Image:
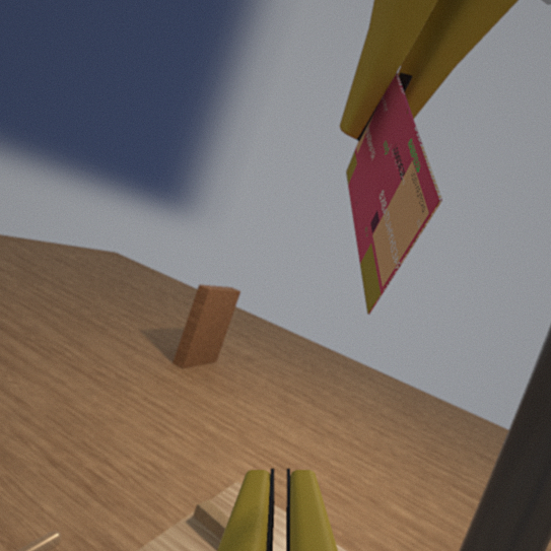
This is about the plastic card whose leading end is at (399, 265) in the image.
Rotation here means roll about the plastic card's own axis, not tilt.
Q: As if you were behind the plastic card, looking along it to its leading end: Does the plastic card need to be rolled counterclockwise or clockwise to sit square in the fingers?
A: counterclockwise
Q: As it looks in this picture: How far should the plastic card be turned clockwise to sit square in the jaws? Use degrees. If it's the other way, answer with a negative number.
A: +13
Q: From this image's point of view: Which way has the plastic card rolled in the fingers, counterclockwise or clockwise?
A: counterclockwise
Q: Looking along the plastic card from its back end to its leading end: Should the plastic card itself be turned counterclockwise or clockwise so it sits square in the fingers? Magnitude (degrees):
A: 13° counterclockwise
